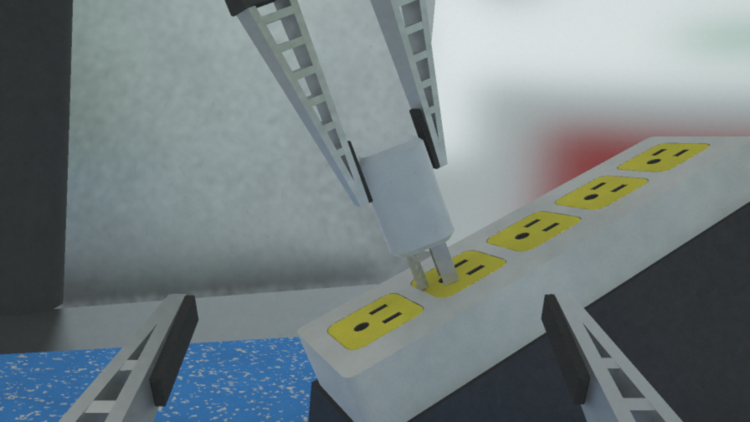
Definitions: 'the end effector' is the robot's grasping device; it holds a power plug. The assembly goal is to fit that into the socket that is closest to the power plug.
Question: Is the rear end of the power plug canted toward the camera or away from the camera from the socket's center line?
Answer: Away
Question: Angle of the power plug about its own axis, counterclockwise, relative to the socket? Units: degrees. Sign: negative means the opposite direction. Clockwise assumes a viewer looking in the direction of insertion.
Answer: -19.6
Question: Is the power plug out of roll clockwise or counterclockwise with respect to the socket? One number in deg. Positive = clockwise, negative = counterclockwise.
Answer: +19.6
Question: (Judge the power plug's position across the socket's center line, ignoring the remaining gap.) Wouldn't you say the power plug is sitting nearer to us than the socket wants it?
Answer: Yes
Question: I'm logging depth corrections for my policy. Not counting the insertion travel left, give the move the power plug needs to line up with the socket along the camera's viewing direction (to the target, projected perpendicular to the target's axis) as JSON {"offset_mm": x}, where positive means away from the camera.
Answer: {"offset_mm": 4}
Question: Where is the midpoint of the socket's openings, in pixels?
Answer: (457, 272)
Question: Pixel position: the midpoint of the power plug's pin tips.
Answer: (437, 282)
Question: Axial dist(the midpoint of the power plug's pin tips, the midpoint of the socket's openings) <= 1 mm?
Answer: Yes
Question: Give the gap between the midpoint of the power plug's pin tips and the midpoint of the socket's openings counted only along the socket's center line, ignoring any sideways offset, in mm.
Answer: 0 mm
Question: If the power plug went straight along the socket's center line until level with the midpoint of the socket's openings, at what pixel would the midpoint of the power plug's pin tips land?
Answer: (437, 283)
